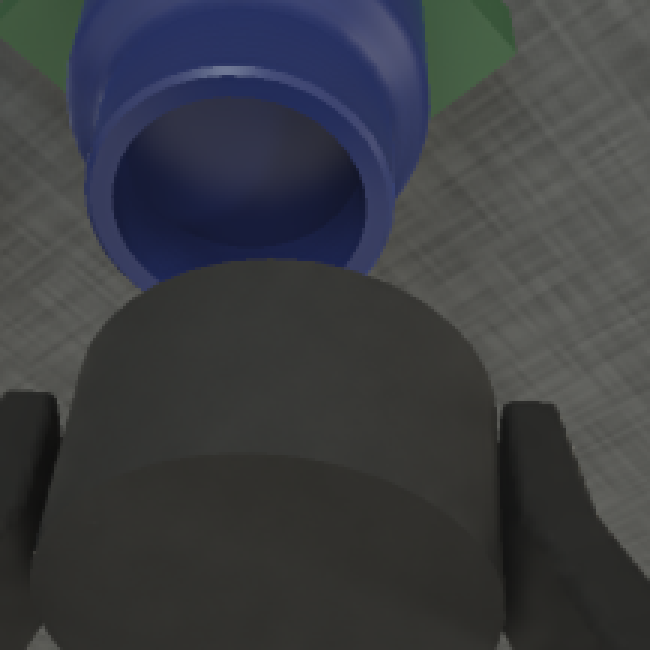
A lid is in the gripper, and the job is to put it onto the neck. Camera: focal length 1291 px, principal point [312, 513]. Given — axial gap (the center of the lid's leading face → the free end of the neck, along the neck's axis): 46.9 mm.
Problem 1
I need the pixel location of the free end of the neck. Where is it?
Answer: [239, 210]

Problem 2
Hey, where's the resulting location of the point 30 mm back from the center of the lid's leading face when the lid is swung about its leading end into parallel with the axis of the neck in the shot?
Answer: [278, 605]

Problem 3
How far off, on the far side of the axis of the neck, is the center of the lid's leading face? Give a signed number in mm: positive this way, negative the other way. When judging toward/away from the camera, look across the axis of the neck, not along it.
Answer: -1.3

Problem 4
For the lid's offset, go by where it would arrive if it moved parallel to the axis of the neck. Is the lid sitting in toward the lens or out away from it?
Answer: in

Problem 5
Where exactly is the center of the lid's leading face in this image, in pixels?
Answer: [286, 423]

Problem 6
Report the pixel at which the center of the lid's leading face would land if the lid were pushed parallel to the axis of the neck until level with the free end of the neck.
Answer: [296, 208]

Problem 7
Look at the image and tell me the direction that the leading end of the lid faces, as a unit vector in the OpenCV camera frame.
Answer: [0.06, -0.76, 0.64]

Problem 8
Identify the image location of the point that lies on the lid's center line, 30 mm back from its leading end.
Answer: [267, 606]

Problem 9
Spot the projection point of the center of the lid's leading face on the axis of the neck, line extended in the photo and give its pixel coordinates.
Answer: [219, 425]

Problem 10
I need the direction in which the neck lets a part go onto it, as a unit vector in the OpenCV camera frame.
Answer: [0.02, -0.76, 0.65]

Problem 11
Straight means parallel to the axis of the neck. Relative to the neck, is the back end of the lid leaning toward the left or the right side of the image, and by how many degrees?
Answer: Toward the left side, 2.3 degrees

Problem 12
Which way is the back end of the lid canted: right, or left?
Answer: It's canted left.

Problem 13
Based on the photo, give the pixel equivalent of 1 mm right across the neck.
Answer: 6.4
